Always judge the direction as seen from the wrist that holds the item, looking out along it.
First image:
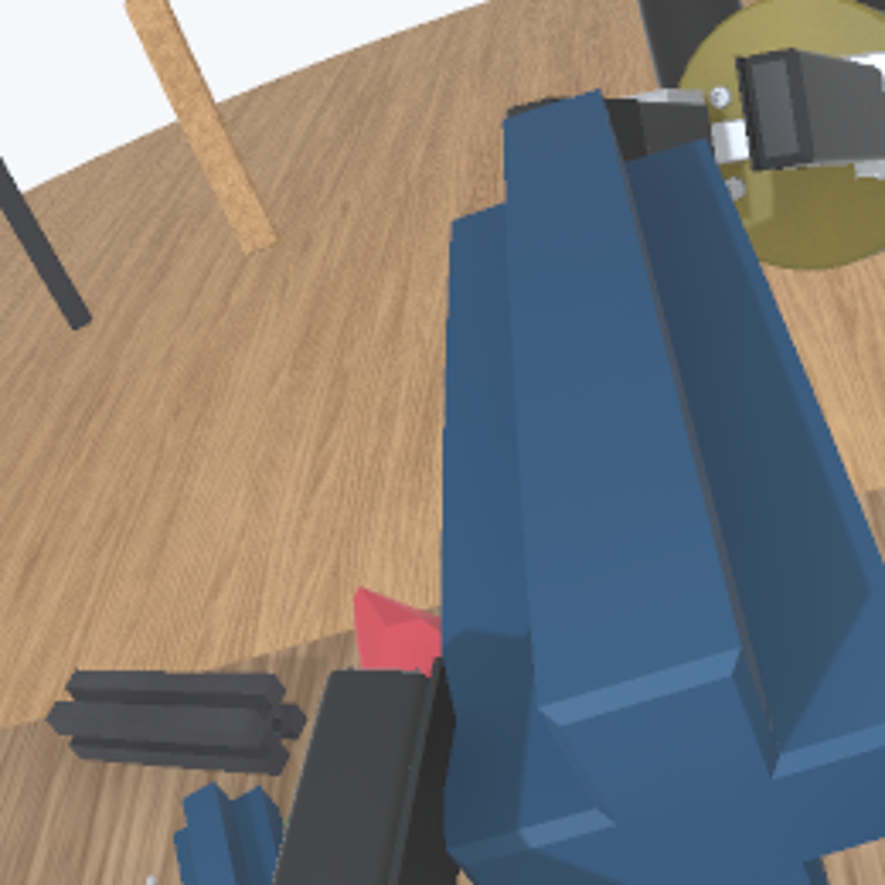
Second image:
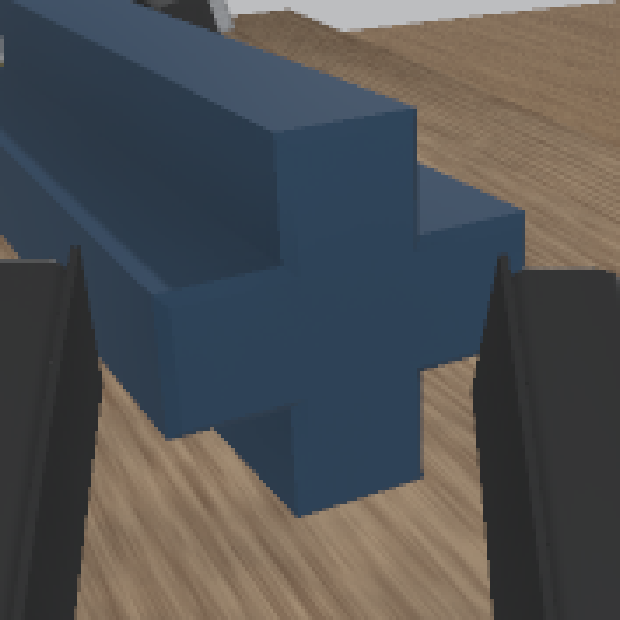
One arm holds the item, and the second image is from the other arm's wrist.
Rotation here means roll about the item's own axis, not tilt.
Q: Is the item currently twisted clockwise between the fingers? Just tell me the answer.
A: No
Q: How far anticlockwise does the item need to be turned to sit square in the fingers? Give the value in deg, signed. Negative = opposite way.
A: -16
